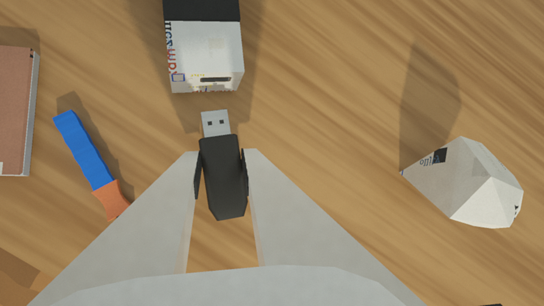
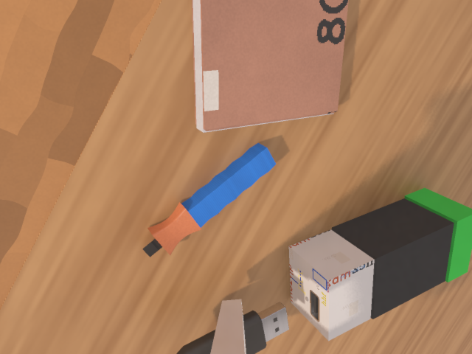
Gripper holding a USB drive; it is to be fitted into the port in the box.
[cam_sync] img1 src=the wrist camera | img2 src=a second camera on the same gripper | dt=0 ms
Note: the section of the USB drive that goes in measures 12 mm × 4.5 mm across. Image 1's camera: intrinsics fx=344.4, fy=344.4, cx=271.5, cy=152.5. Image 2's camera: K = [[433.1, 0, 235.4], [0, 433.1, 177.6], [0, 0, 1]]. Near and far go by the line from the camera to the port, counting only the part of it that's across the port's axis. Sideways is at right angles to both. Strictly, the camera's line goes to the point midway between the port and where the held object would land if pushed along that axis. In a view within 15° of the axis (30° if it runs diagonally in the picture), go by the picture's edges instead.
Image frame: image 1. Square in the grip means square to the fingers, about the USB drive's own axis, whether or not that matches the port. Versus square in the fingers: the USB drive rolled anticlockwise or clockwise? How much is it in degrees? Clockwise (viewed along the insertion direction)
3 degrees clockwise
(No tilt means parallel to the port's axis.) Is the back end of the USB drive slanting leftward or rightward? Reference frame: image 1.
It slants rightward.
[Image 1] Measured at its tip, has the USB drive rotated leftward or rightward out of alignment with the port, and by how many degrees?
Leftward, 4°
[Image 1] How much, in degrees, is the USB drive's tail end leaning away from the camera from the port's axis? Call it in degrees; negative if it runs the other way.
0
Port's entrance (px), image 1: [215, 79]
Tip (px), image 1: [213, 111]
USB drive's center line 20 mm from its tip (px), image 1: [220, 154]
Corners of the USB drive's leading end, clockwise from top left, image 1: [200, 111], [227, 108], [226, 111], [200, 114]
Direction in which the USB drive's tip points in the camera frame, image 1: [-0.17, -0.98, 0.09]
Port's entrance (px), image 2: [314, 305]
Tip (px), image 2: [284, 315]
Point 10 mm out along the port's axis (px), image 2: [295, 315]
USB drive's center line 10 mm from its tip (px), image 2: [264, 326]
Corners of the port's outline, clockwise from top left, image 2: [310, 291], [318, 297], [318, 320], [311, 313]
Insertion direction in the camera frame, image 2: [0.88, -0.27, 0.39]
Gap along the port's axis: 14.9 mm
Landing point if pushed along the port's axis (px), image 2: [314, 301]
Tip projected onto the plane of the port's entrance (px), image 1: [211, 79]
